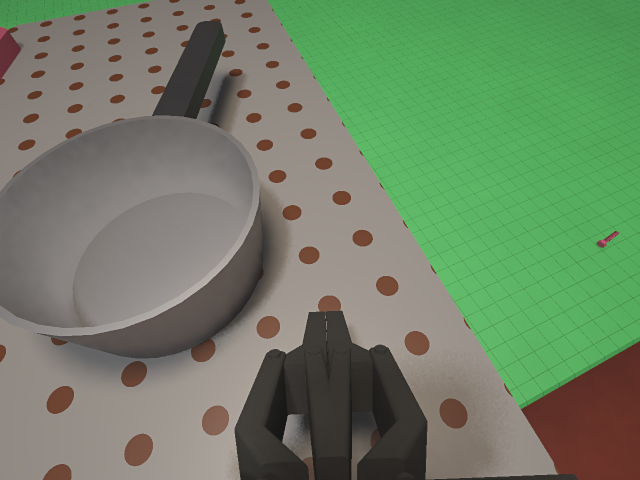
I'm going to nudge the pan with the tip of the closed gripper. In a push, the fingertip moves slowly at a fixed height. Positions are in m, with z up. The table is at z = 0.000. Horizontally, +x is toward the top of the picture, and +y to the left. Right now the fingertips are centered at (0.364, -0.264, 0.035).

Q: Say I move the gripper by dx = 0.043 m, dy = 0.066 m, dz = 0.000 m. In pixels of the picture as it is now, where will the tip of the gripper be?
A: (210, 259)

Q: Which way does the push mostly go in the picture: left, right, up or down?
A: left

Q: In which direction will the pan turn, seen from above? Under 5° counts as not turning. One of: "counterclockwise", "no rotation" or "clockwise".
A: no rotation

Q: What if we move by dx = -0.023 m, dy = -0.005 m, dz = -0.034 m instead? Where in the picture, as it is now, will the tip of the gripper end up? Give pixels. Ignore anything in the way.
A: (337, 394)
